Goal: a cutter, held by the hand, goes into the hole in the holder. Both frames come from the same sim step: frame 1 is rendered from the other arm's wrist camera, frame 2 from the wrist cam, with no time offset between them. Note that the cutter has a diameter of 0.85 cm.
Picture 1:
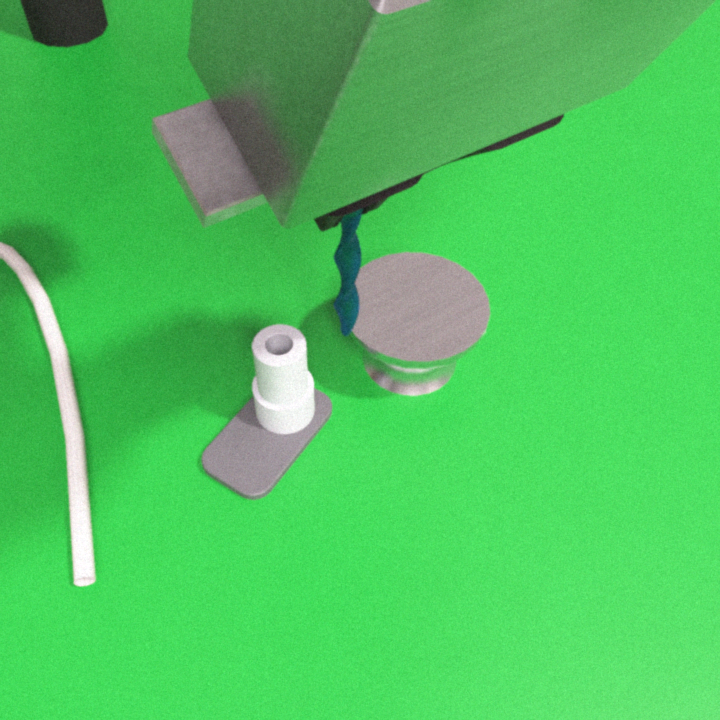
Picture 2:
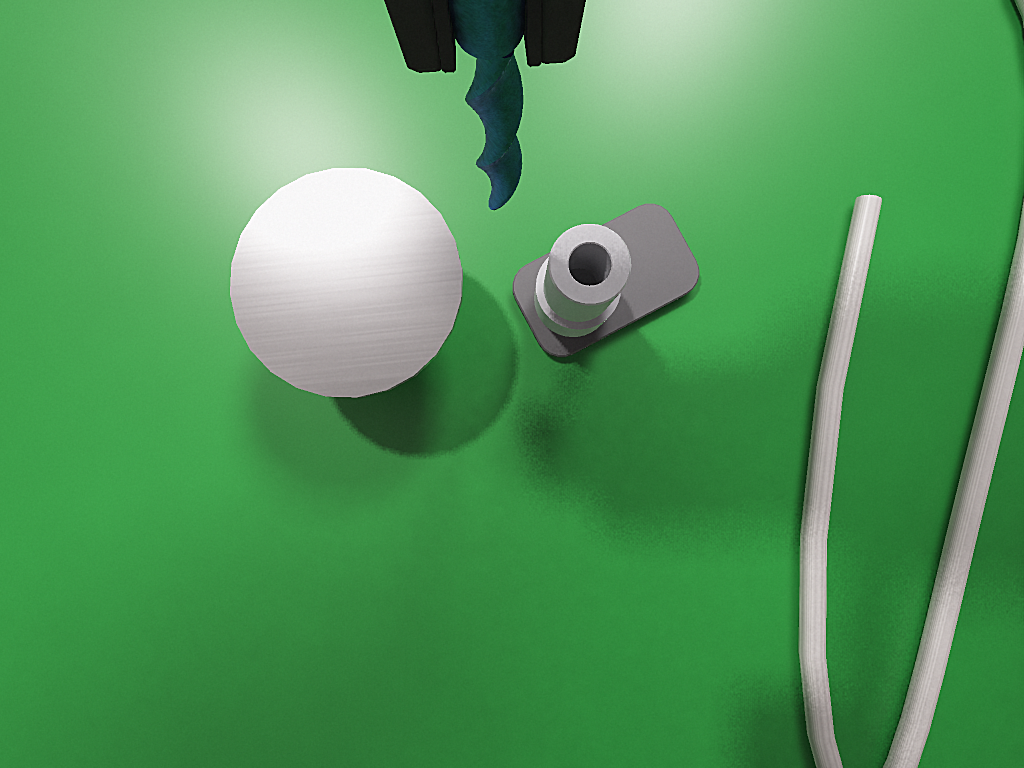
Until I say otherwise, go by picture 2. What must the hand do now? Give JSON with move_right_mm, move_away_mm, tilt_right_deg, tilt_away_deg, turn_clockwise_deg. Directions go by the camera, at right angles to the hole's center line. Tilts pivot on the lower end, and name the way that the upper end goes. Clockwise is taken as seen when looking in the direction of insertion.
{"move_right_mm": 21.5, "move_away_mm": -8.7, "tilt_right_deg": 0, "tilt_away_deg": 0, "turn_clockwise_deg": 0}
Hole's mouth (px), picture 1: (279, 344)
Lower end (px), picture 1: (346, 326)
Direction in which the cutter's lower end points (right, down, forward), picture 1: [-0.01, 0.62, 0.78]
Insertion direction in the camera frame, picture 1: [-0.01, 0.63, 0.78]
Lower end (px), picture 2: (501, 192)
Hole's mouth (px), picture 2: (590, 264)
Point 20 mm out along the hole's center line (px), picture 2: (603, 237)
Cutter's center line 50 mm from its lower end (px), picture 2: (489, 32)
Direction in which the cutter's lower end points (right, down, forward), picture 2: [0.00, 0.05, 1.00]
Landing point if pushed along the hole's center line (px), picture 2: (502, 210)
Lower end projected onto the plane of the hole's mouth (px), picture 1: (345, 347)
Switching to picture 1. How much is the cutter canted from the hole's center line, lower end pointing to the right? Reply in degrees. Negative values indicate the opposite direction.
0
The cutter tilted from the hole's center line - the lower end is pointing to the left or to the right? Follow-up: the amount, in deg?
0 deg
